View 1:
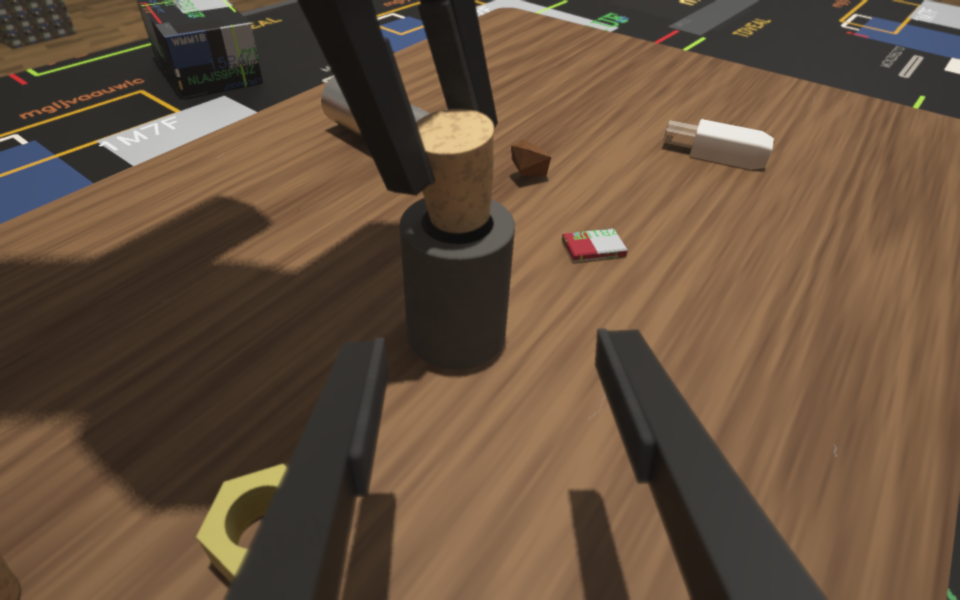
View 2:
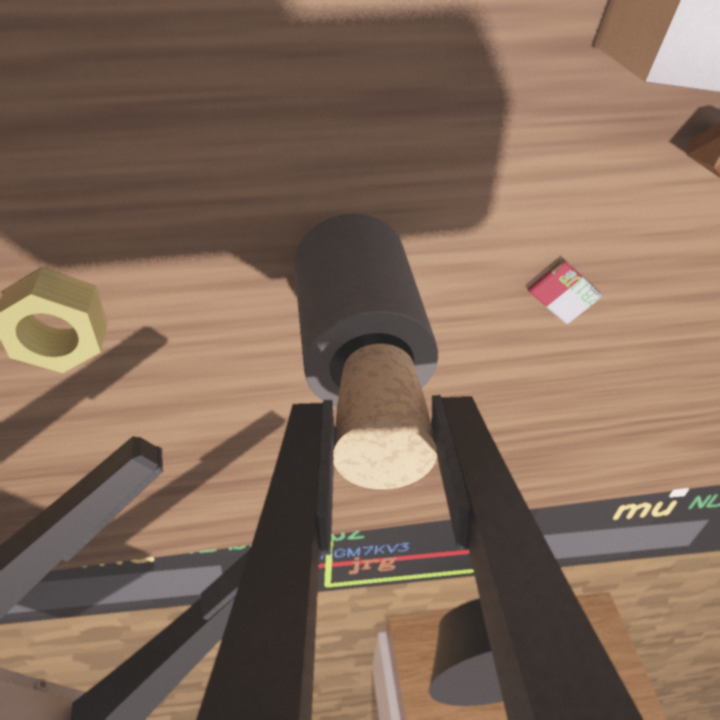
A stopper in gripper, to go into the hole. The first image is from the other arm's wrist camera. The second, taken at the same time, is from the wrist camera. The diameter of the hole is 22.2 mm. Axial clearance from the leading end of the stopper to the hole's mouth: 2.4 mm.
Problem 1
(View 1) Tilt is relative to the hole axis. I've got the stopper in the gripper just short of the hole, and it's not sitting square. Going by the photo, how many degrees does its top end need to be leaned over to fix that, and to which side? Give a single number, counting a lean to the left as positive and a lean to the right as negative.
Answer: -5°
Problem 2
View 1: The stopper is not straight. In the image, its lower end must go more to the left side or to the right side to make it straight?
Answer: left
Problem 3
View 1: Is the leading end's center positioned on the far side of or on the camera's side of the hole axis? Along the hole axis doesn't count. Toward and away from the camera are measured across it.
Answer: Far side
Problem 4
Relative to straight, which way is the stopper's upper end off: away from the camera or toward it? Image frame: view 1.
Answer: Its upper end is off toward the camera.
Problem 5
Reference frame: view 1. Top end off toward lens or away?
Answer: toward
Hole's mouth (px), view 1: [457, 222]
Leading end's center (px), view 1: [460, 213]
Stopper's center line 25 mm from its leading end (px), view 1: [452, 141]
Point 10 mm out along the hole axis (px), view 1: [457, 194]
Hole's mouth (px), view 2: [372, 366]
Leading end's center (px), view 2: [378, 371]
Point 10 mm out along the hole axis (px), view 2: [378, 393]
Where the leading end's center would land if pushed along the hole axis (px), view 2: [377, 365]
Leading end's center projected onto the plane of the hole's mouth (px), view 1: [460, 220]
